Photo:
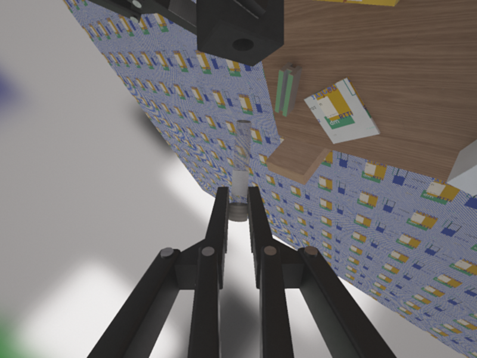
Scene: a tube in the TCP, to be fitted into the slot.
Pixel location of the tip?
(243, 121)
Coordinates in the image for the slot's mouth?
(243, 45)
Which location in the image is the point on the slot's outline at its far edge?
(243, 51)
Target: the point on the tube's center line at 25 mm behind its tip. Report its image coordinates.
(241, 164)
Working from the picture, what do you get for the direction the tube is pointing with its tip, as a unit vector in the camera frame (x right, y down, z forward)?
[0.06, -1.00, -0.07]
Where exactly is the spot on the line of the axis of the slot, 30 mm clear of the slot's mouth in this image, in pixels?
(243, 96)
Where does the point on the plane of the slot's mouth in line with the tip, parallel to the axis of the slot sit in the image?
(243, 40)
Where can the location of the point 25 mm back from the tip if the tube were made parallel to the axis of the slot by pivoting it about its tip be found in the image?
(243, 164)
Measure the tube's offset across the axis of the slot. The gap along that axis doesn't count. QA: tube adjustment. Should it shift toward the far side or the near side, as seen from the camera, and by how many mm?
Far side, 4.4 mm
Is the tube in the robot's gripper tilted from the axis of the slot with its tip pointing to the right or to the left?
right
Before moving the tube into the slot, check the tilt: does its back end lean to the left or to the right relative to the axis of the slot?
left
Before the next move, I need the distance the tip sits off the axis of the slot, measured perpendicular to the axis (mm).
4.4
